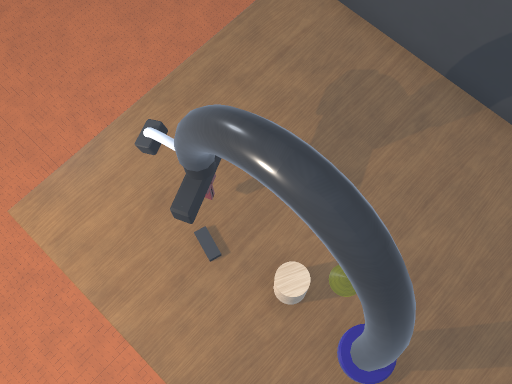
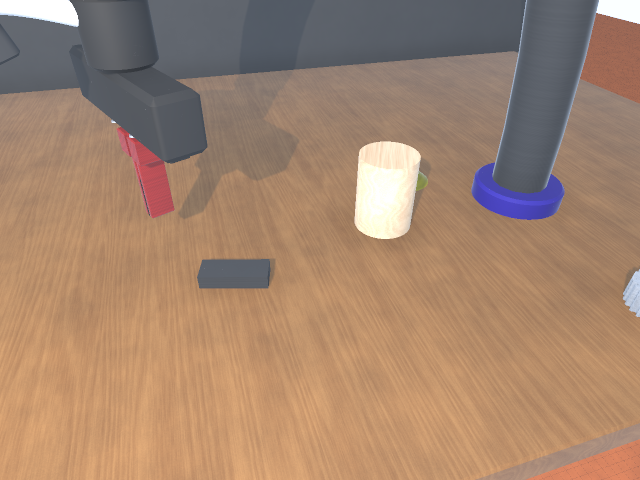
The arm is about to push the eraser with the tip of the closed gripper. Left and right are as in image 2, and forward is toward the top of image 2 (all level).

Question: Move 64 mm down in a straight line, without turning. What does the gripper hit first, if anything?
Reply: The table
